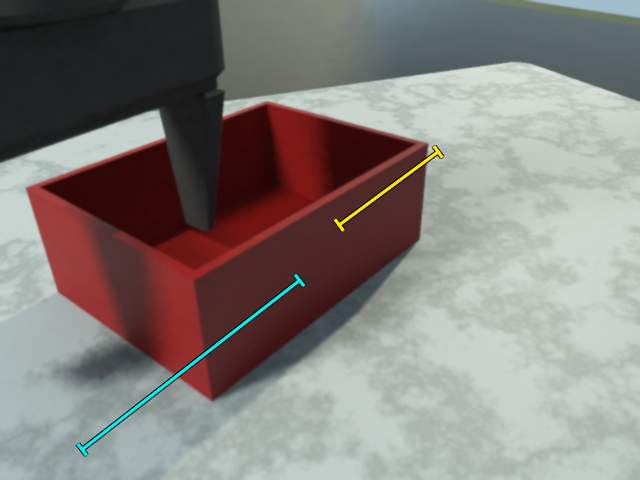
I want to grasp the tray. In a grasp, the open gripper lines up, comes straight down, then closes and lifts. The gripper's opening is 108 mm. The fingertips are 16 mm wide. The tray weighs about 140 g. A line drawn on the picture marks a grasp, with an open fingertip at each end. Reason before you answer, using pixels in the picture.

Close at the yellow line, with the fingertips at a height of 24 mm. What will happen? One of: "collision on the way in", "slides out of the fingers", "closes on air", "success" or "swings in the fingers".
Open fingertips: [339, 225] and [438, 151]
Way in: clear.
The fingers overlap it by 31 mm from their tips.
Width at the pads: 4 mm
Once gripped, the pads press on it head-on.
Weight: about 140 g
Center of mass: [247, 229], 79 mm horizontally from the middle of where it's gripped
The pads can hold that.
Answer: success
